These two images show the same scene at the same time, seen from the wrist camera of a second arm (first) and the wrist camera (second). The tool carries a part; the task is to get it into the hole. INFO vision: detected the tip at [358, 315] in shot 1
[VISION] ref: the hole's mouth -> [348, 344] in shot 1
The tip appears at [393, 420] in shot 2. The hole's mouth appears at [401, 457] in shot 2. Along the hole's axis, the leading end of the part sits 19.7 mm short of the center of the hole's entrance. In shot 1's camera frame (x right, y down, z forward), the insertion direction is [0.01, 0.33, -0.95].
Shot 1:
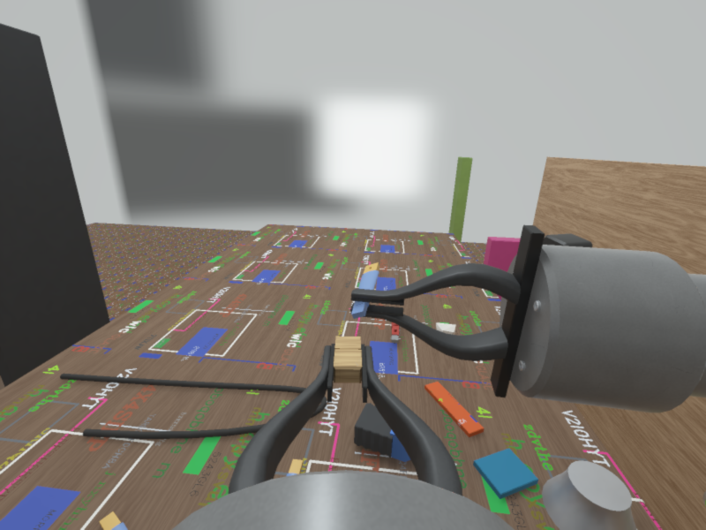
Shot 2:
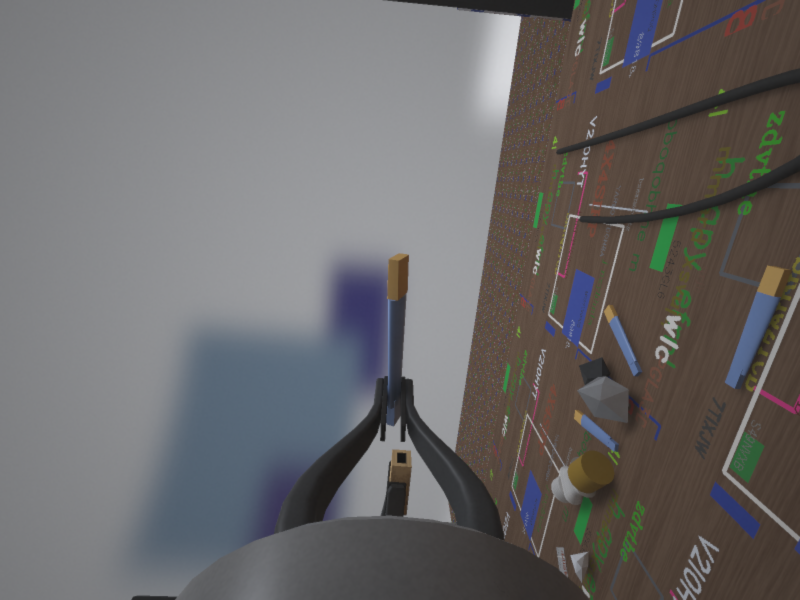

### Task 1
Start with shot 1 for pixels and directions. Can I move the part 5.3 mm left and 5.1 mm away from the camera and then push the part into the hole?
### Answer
Not yet. Tilt the part's tail end 10 degrees left and 3 degrees away from the camera, pivoting on its tip. Roll it 22 degrees counterclockwise, as seen from its tail end. Then make that move, and guide it straight in.
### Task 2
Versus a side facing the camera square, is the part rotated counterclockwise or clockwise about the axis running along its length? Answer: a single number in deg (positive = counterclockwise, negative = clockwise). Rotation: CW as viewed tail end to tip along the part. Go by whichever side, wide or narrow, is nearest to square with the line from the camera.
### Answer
-35
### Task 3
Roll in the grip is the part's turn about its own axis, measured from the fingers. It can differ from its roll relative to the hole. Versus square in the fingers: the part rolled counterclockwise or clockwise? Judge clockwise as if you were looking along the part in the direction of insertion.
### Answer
clockwise
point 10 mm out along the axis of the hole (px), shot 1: [348, 333]
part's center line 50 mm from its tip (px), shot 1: [369, 277]
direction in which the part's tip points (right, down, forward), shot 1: [-0.17, 0.37, -0.91]
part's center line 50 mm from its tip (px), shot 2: [397, 306]
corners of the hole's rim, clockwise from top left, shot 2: [397, 452], [405, 453], [406, 463], [397, 462]
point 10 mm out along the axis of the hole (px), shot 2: [403, 436]
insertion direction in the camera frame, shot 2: [-0.09, 0.98, 0.19]
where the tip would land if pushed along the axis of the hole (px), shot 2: [389, 464]
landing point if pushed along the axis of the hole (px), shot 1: [359, 334]
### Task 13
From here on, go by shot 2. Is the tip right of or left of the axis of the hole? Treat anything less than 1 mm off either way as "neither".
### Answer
left
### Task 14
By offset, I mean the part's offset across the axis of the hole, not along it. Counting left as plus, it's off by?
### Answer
4.9 mm
